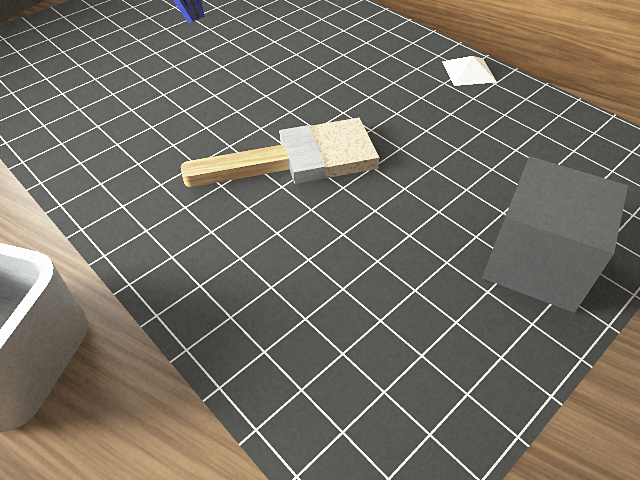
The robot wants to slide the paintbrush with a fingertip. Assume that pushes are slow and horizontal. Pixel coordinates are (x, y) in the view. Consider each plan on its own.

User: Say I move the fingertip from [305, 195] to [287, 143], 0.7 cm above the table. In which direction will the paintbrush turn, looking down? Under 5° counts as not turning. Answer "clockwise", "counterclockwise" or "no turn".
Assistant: clockwise

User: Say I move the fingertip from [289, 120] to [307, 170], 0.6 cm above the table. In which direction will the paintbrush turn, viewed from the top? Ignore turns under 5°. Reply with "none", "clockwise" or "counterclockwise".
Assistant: clockwise

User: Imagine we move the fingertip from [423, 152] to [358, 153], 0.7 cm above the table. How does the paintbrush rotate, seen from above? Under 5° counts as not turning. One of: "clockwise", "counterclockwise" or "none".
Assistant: none
